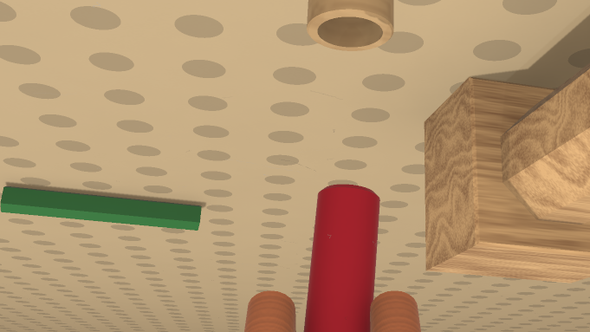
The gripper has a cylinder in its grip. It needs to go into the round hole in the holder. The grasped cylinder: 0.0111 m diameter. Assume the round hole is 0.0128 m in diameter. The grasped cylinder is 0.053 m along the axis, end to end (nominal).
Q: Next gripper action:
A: Tilt the cylinder's tail end 3 deg right, pivoting on its tip. Shift the cylinder 0.8 mm left. Then push it straight in.
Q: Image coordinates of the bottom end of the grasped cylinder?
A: [349, 192]
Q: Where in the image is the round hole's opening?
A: [350, 32]
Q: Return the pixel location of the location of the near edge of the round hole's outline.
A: [350, 16]
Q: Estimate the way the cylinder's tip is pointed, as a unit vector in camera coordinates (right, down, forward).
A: [0.09, -0.90, 0.43]
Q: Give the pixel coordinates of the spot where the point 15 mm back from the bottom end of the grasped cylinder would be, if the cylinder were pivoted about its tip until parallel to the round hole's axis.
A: [346, 278]
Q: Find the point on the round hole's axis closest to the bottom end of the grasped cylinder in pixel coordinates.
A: [345, 193]
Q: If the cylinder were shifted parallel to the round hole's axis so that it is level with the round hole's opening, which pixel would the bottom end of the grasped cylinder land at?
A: [354, 31]
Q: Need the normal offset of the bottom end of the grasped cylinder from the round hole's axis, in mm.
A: 0.9 mm
